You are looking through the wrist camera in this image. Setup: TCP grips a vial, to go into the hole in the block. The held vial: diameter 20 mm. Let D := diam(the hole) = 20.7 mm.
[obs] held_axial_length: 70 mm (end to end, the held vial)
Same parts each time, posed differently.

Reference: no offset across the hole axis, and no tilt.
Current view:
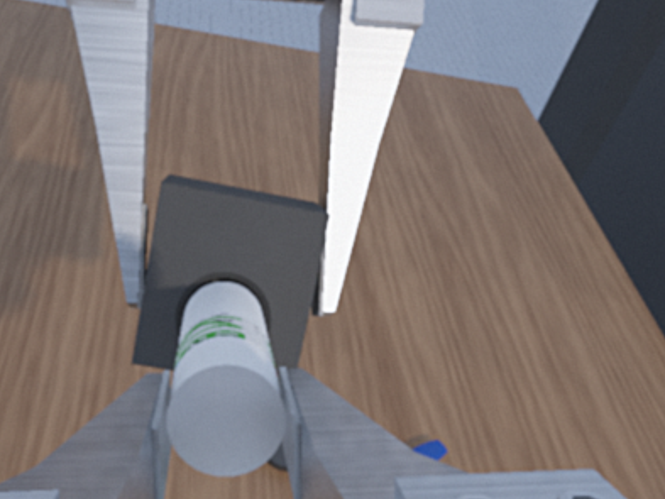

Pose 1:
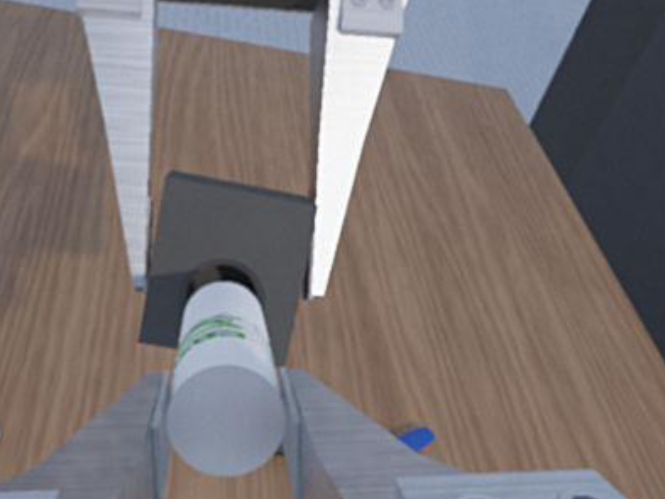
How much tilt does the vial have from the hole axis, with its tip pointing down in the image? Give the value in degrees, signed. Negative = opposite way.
0
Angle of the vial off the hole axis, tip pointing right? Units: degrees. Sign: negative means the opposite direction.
0
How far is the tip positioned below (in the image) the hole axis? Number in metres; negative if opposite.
0.0001
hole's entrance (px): (221,301)
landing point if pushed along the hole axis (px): (222,301)

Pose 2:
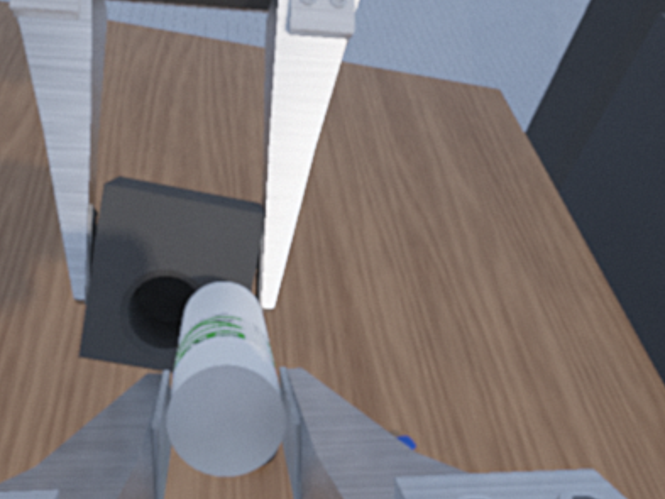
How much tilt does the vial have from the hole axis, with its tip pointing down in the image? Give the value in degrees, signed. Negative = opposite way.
0
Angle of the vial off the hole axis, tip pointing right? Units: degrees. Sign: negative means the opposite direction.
0
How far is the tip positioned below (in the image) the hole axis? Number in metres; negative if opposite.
-0.0012
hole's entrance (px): (165,314)
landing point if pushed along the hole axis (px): (223,309)

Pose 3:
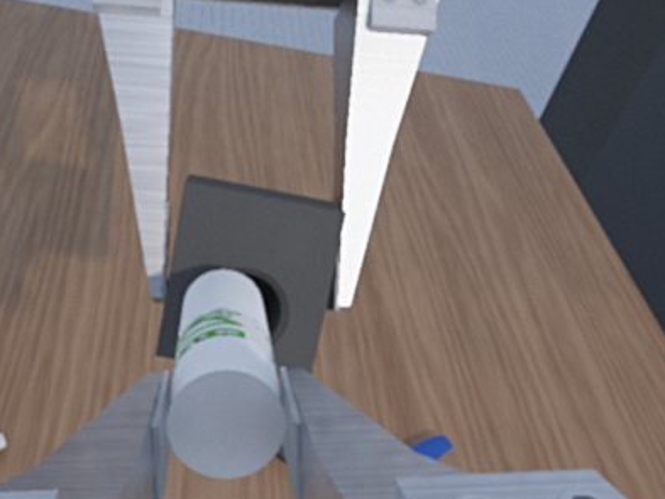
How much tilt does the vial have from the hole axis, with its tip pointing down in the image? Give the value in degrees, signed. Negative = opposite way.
-3
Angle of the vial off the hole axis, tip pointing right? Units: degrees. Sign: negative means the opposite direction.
0
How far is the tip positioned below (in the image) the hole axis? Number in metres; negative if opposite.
-0.0038
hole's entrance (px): (243,312)
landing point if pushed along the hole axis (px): (222,299)

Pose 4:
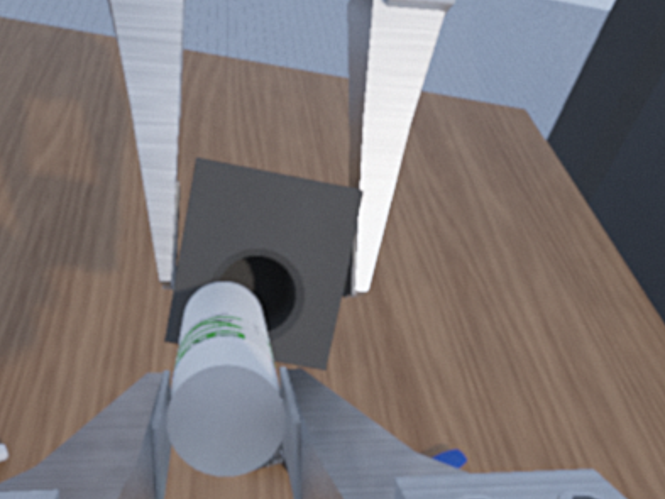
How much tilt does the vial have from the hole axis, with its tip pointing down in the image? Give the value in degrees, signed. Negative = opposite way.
-2
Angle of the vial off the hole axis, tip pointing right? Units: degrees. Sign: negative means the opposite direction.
0
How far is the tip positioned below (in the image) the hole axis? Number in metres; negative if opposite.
0.0059
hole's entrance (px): (256,296)
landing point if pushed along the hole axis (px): (223,319)

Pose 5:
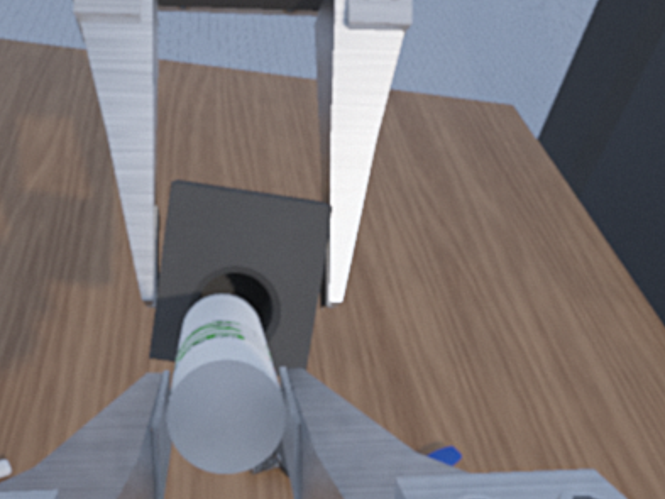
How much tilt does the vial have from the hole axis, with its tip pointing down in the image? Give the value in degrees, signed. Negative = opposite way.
1
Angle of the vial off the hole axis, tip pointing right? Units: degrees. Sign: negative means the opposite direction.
-1
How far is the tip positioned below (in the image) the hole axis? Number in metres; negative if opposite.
0.0038
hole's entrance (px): (235,311)
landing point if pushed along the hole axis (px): (221,325)
